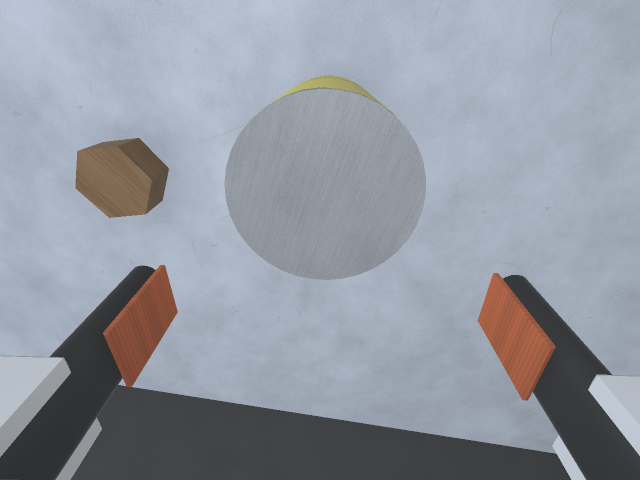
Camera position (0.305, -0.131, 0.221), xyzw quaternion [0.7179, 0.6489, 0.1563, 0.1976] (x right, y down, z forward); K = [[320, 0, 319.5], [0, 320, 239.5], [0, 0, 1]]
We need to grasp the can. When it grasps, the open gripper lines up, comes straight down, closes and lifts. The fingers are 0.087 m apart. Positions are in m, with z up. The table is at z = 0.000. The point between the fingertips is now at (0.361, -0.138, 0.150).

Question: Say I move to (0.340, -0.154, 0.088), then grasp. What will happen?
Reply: A finger hits the can on the way in.

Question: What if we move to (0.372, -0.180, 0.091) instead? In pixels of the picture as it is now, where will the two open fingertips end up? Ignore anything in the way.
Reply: (149, 234) and (334, 238)

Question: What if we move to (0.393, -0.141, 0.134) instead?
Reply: (212, 328) and (446, 335)

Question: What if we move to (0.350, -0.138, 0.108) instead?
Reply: (210, 195) and (441, 199)

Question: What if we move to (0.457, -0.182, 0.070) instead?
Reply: (209, 332) and (341, 336)
